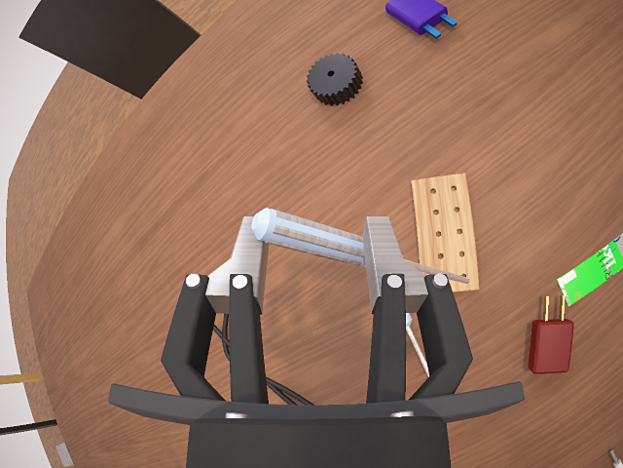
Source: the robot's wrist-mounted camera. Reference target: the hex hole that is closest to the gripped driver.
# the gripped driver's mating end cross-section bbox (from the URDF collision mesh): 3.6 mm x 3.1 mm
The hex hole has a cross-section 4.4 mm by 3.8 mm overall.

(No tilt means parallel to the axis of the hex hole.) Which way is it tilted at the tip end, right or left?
right
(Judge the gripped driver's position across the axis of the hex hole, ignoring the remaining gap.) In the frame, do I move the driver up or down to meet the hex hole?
up
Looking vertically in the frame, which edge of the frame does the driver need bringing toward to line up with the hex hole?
The top edge
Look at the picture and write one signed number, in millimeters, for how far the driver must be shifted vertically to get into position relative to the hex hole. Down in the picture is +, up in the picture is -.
-2.6 mm
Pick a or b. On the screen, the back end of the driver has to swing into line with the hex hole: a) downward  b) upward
a
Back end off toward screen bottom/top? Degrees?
Toward screen top, 10°
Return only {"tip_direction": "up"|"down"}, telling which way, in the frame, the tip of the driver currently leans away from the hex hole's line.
{"tip_direction": "down"}
